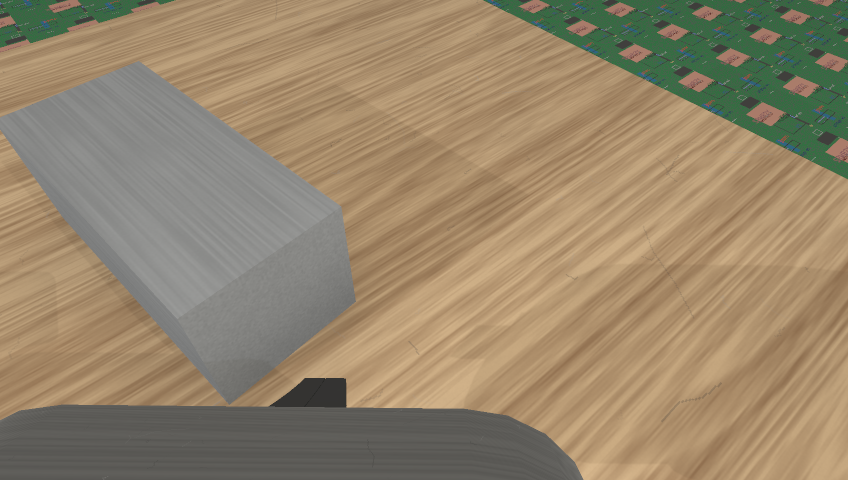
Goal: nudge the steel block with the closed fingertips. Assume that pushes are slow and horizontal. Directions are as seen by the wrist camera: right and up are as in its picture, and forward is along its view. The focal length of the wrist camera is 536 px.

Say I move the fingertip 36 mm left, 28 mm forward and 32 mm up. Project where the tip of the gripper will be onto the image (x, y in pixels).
[225, 262]

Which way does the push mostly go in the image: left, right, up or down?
up

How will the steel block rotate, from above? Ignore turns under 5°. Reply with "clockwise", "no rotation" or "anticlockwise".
no rotation
